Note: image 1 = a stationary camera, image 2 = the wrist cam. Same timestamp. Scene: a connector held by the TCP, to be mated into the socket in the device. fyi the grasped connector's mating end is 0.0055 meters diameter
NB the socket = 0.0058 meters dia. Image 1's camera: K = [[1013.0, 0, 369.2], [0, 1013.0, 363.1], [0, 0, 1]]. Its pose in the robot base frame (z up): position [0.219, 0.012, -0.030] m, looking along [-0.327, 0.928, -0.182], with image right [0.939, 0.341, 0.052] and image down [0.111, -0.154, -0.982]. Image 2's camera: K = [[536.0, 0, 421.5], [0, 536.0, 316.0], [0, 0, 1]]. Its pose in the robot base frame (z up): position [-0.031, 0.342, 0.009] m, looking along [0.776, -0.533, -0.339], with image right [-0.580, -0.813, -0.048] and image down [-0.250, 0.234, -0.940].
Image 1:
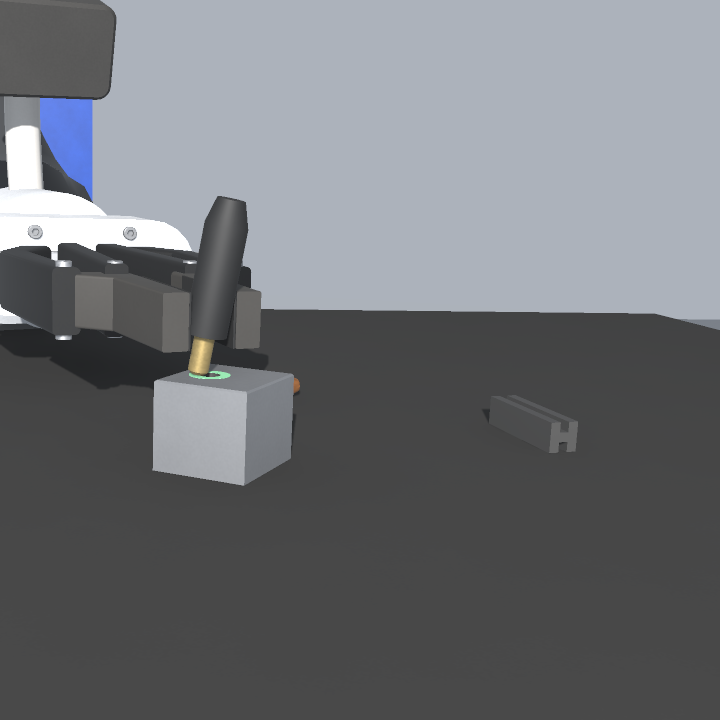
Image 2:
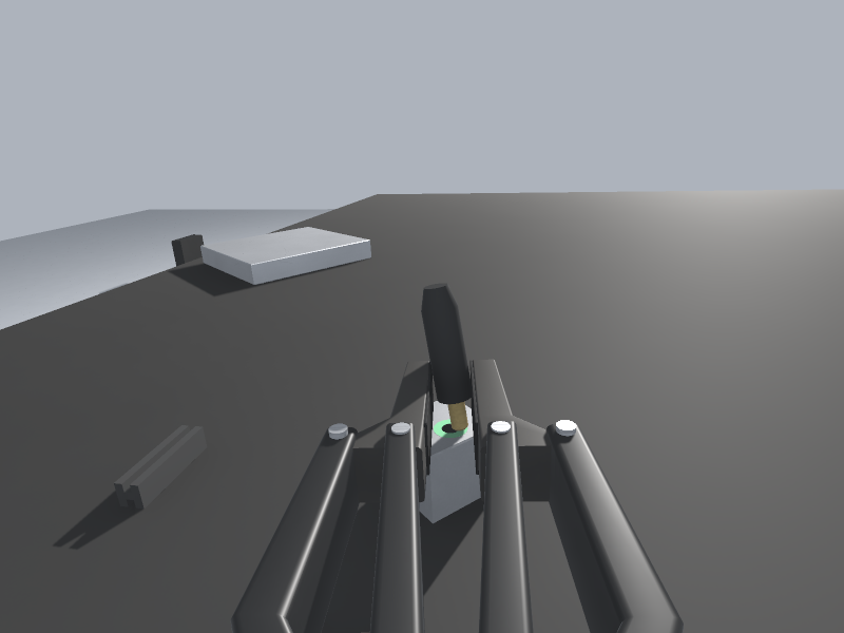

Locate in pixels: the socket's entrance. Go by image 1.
[209, 374]
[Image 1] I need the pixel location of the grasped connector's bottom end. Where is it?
[197, 373]
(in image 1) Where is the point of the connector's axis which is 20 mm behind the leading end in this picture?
[211, 301]
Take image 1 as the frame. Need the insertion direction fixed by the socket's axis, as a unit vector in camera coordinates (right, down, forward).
[-0.05, 0.98, 0.18]
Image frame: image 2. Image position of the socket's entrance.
[450, 428]
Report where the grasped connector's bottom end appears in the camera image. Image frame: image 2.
[460, 428]
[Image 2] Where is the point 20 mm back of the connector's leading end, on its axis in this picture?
[450, 370]
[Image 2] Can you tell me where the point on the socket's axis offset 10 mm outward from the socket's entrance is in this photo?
[449, 401]
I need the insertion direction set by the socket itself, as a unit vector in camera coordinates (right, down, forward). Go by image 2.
[0.05, 0.94, 0.34]
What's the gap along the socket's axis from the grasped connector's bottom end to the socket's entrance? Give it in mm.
0.5 mm
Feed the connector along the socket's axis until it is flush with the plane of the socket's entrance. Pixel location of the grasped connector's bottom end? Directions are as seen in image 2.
[460, 429]
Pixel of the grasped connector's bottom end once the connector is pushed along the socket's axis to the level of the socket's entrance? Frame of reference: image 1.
[197, 375]
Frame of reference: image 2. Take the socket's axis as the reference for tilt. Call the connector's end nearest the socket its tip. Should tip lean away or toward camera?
away
